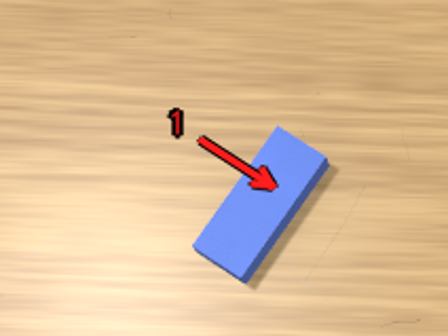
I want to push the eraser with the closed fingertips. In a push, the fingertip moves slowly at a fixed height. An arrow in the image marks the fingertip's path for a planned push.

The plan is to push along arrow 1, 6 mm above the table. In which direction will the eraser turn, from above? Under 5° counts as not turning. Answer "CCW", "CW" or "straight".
CW
